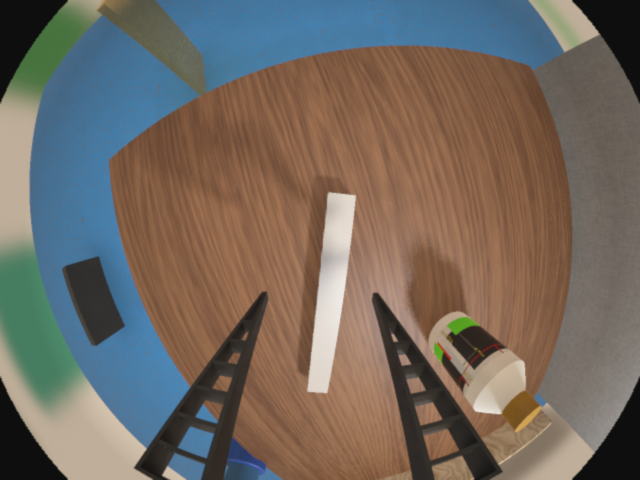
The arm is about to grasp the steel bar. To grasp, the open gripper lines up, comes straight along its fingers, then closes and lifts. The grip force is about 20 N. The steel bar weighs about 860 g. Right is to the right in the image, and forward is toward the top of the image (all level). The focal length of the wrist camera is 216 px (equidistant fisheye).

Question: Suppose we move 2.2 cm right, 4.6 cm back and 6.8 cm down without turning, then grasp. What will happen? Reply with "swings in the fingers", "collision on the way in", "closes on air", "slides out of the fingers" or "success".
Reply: success

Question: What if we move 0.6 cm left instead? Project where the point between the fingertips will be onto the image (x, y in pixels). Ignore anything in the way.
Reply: (310, 297)

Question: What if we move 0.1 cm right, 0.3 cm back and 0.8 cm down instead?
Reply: (321, 296)
